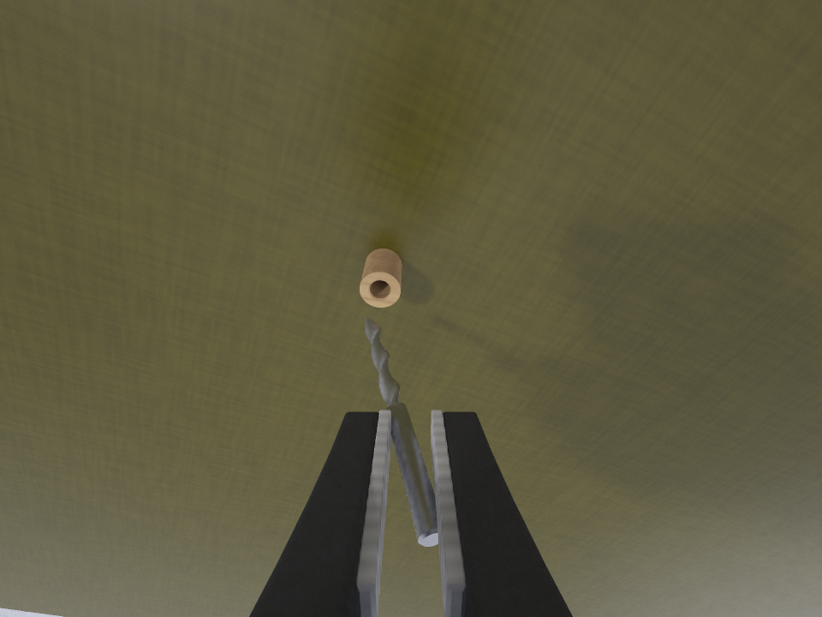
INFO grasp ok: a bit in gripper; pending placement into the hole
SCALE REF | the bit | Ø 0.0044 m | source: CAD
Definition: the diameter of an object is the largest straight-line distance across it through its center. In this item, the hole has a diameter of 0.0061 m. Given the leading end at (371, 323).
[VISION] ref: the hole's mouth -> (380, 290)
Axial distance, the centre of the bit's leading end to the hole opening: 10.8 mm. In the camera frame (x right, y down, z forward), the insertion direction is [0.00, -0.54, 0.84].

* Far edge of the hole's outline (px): (378, 299)
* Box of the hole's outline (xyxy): [369, 281, 390, 299]
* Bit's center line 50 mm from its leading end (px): (419, 490)
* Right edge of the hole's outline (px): (390, 291)
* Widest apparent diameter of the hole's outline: 21 px
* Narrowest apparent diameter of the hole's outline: 18 px
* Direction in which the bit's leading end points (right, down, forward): [-0.25, -0.52, 0.82]
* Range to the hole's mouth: 10.9 cm
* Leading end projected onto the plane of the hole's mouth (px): (374, 302)
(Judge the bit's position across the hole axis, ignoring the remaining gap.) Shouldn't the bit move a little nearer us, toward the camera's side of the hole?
Yes
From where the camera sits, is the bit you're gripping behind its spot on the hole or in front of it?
Behind
